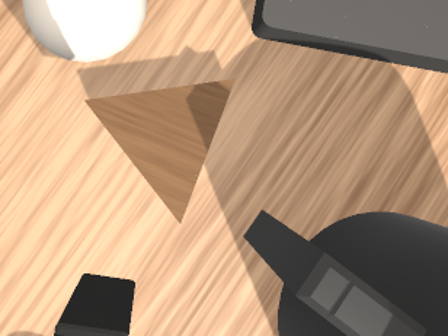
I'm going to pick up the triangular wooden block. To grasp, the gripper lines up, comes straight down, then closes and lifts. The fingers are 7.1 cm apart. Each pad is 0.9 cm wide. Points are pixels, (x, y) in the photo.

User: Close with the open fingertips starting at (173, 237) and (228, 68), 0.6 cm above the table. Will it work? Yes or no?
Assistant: Yes
